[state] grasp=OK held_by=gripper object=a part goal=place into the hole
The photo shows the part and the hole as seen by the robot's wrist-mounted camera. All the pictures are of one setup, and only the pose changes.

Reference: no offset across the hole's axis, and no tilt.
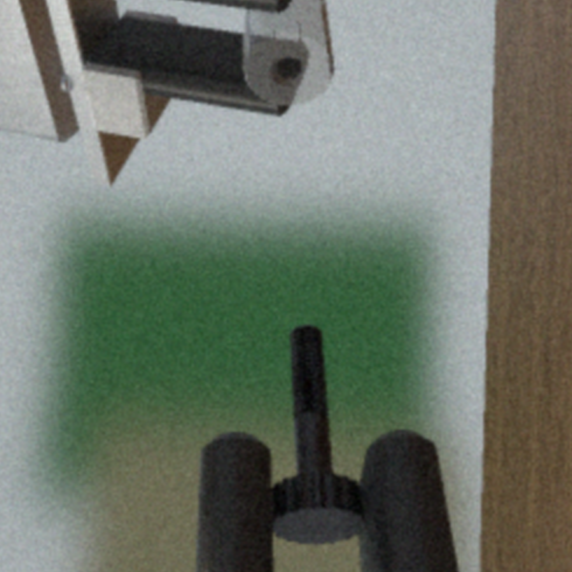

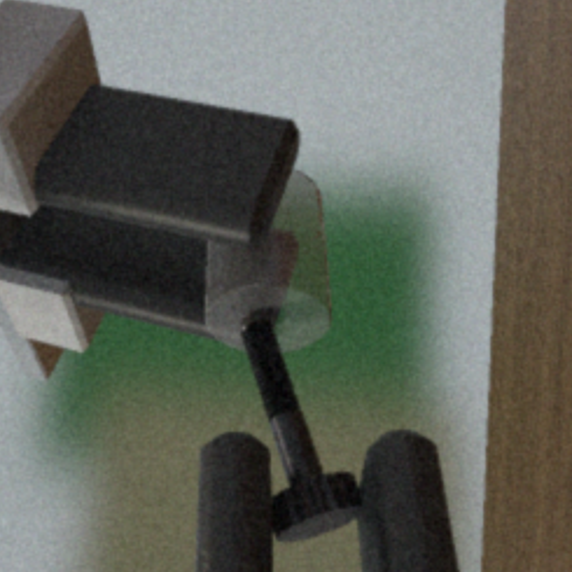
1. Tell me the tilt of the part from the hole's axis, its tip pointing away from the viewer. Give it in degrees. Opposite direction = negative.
-5.9

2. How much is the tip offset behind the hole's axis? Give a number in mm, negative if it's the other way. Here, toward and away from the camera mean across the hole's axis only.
0.0
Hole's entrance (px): (268, 322)
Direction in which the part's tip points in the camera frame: [-0.29, -0.78, 0.56]

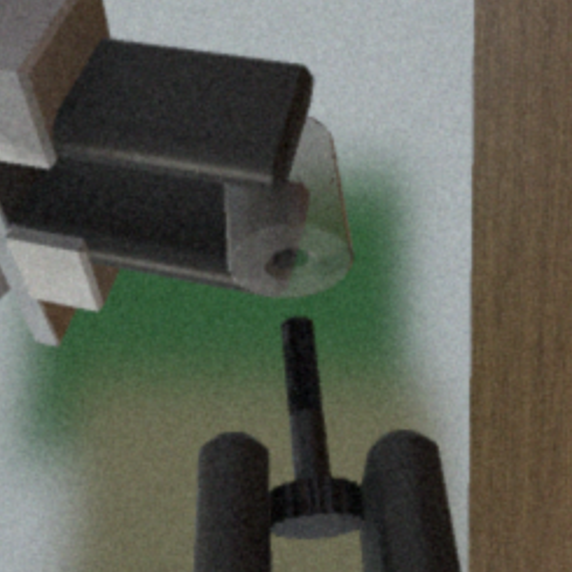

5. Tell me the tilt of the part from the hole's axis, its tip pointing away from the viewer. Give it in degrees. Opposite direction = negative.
-3.4

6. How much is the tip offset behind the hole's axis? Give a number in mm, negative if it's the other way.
4.7
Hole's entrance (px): (291, 264)
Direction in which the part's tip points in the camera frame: [-0.06, -0.80, 0.60]

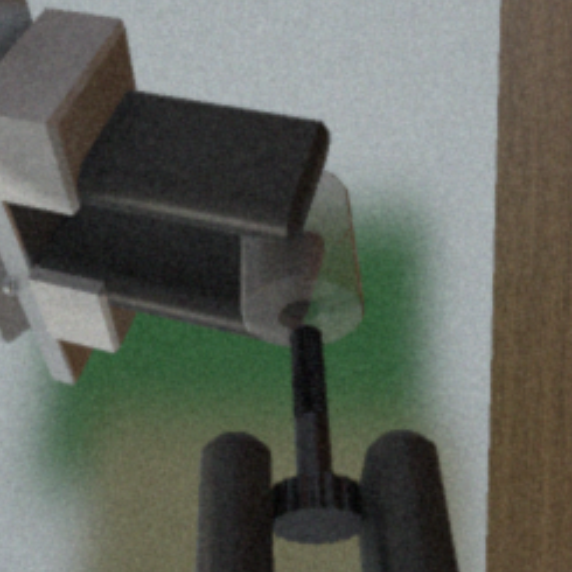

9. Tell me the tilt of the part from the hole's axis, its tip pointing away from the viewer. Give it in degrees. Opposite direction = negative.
0.7

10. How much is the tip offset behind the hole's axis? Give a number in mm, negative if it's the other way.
0.1
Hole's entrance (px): (303, 315)
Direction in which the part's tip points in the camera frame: [-0.01, -0.72, 0.69]

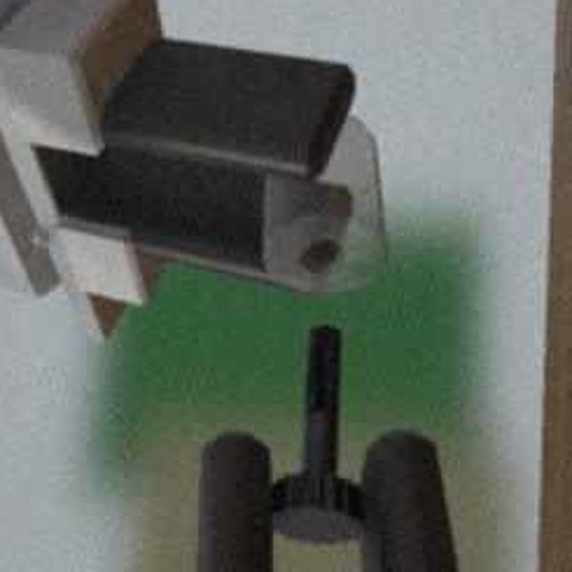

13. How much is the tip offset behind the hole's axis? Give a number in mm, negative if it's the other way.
7.2
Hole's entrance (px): (325, 258)
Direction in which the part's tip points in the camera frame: [0.10, -0.72, 0.68]

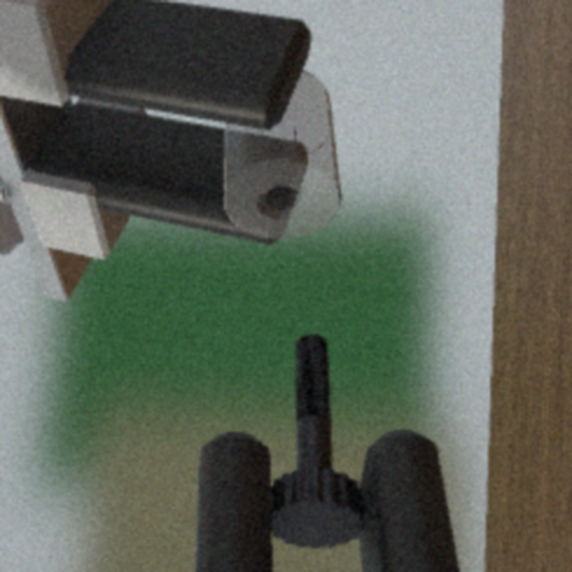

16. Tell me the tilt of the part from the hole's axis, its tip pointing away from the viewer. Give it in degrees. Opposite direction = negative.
6.9

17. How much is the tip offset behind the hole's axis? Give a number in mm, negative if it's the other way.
11.0
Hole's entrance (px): (282, 203)
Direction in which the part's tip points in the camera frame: [0.04, -0.64, 0.76]

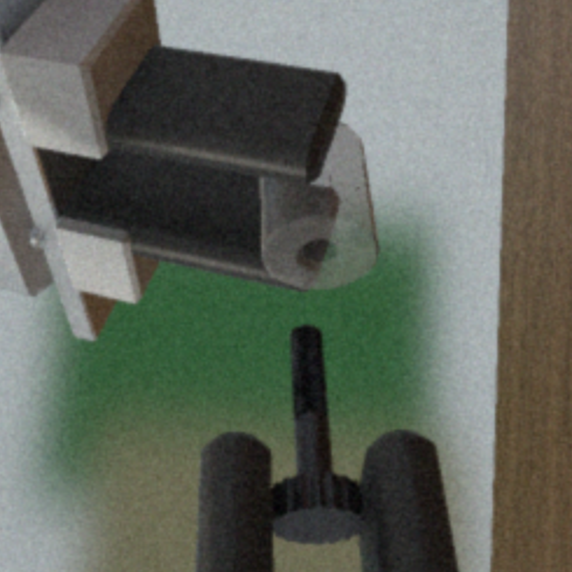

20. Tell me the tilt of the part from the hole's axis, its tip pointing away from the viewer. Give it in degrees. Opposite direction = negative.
0.0

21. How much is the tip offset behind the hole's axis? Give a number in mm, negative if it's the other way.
1.8
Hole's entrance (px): (320, 255)
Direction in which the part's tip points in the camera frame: [-0.01, -0.72, 0.69]

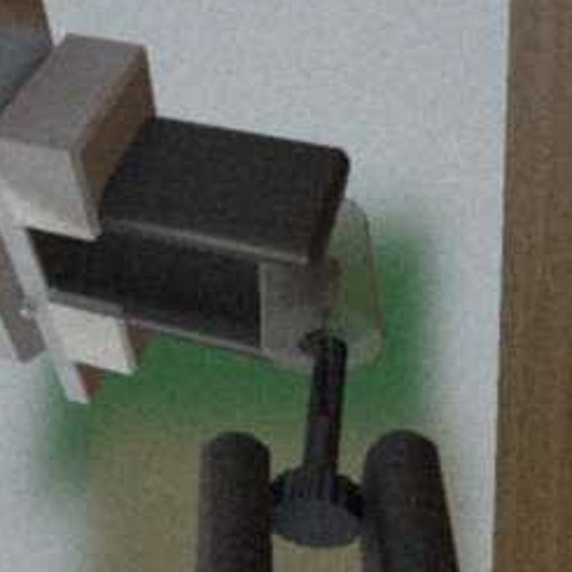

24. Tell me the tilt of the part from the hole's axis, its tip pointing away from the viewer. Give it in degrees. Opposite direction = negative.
8.0
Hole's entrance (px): (323, 343)
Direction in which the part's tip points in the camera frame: [0.16, -0.62, 0.77]
